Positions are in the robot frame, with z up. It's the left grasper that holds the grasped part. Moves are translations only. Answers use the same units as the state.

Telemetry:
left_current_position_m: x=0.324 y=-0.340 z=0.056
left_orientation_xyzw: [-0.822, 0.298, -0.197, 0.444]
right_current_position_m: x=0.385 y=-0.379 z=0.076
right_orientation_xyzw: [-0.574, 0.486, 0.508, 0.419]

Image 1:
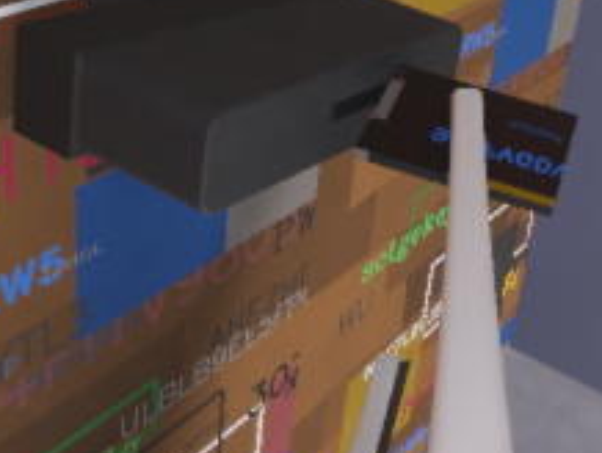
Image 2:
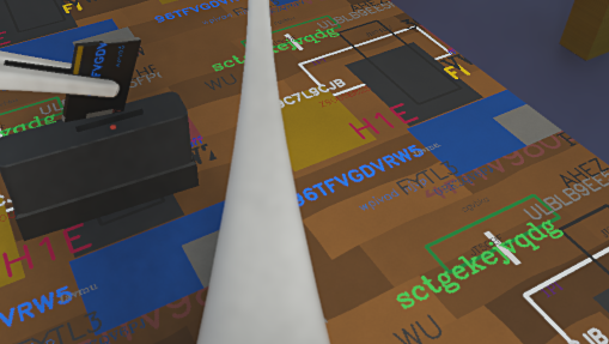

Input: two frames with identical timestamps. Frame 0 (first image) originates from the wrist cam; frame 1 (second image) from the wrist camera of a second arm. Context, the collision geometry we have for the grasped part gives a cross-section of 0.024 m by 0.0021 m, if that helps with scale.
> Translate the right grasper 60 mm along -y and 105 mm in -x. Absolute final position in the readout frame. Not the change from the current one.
x=0.280 y=-0.439 z=0.076
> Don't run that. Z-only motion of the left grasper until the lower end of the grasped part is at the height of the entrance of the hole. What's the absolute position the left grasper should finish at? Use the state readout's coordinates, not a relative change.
x=0.324 y=-0.340 z=0.052
